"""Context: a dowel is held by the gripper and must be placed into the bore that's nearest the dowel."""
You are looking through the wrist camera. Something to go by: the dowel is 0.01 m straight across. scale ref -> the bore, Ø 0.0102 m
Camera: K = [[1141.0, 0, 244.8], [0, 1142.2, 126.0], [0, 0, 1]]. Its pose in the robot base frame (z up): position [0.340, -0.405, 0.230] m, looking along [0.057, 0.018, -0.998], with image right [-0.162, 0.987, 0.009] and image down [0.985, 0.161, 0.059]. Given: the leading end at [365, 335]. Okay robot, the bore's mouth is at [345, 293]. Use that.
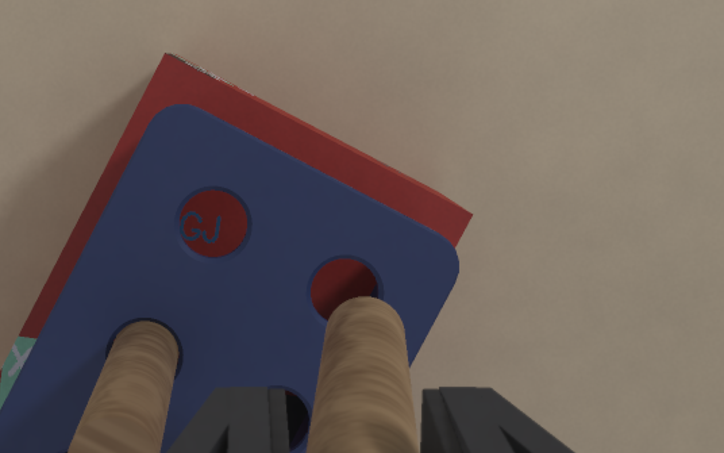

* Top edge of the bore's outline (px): [345, 259]
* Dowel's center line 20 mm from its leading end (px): [364, 381]
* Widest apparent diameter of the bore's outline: 68 px
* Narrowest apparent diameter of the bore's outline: 67 px
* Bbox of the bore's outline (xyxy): [311, 259, 379, 327]
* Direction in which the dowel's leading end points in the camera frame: [0.11, -0.07, 0.99]
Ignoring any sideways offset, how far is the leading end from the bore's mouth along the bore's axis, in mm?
Can't tell exactly when looking along the axis: roughly 15 to 34 mm. A side view would settle it.
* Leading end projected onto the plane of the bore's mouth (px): [345, 293]
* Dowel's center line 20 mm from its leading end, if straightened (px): [386, 380]
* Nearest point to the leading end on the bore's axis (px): [365, 336]
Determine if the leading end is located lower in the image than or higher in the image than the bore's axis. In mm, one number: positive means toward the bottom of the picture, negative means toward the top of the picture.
0
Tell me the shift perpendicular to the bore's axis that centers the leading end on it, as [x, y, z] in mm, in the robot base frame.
[0.0, 0.0, 0.0]
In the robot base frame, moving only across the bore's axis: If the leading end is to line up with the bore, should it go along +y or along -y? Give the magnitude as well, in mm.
0 mm
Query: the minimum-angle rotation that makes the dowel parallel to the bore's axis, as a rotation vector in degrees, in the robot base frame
[-7, -2, 0]
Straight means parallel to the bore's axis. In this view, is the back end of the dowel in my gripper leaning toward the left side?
Yes
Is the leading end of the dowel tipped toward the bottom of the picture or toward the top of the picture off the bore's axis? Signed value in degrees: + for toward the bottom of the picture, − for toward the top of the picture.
0
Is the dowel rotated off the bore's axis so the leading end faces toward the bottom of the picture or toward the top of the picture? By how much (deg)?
0 degrees
